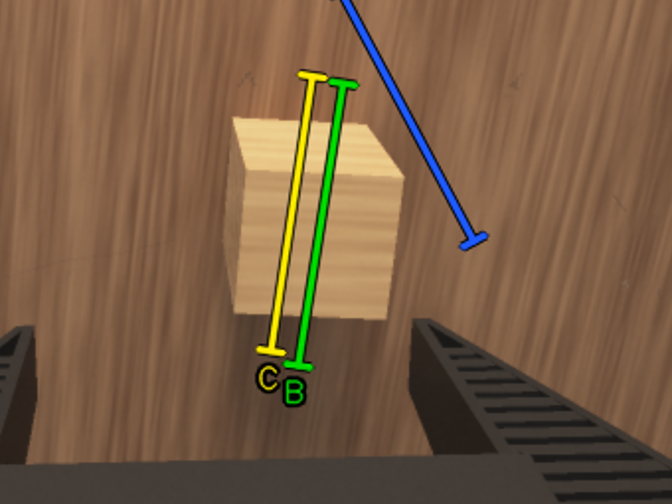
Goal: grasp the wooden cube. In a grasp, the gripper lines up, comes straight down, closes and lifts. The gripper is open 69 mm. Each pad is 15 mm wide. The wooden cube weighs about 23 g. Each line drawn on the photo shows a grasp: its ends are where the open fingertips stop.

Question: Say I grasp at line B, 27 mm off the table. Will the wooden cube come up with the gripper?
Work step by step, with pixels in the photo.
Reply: Open fingertips: (298, 365) and (343, 83)
Way in: clear.
The fingers overlap it by 7 mm from their tips.
Width at the pads: 33 mm
Once gripped, the pads press on it head-on.
Weight: about 23 g
Center of mass: (304, 212), 2 mm horizontally from the middle of where it's gripped
The pads can hold that.
Answer: Yes.
